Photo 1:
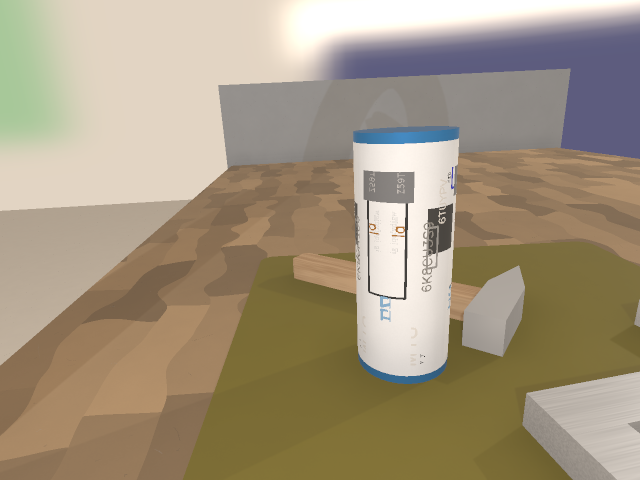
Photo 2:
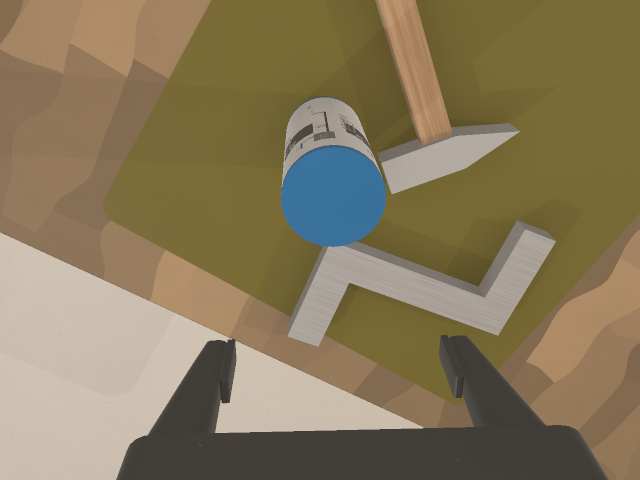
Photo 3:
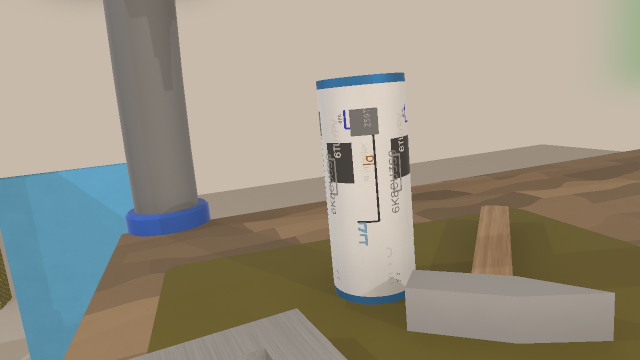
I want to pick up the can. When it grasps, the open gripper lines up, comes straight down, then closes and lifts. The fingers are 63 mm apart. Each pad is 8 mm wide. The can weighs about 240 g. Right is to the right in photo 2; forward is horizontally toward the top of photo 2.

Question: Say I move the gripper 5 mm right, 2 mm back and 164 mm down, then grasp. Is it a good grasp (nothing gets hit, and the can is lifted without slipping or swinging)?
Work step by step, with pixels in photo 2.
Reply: Open fingertips: (274, 184) and (387, 182)
Their height above the table: 99 mm
Way in: clear.
The fingers overlap it by 35 mm from their tips.
Width at the pads: 52 mm
Once gripped, the pads press on it head-on.
Weight: about 240 g
Center of mass: (328, 161), 3 mm horizontally from the middle of where it's gripped
The pads can hold that.
Answer: Yes
